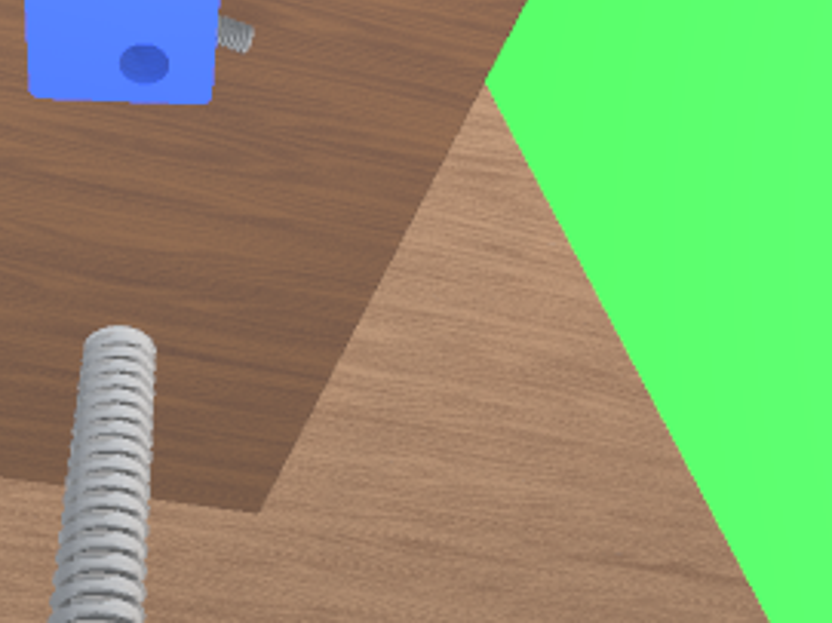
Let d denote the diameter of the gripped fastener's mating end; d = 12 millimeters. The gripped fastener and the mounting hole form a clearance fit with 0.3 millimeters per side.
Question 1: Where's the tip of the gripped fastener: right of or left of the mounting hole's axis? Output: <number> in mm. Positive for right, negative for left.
0.0

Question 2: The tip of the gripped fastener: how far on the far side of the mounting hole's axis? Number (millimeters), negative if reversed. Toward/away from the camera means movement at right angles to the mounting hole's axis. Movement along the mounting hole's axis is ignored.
0.0

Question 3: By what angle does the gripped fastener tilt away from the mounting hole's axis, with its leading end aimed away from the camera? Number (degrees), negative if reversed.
0

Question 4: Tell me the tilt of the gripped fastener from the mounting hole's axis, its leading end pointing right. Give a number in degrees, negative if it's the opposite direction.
0

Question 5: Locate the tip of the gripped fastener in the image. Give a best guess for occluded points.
(119, 347)

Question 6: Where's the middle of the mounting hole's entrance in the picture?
(144, 64)

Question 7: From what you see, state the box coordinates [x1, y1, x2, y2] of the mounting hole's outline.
[119, 43, 169, 84]

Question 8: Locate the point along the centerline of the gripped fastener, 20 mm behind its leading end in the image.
(107, 488)

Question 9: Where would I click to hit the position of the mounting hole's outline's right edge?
(169, 66)

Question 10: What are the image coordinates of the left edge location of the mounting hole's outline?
(118, 62)

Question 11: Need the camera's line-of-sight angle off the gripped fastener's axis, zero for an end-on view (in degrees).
56

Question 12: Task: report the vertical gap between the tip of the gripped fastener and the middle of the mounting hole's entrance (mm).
72.0

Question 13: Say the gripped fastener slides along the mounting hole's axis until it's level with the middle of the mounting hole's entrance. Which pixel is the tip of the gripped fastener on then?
(144, 64)
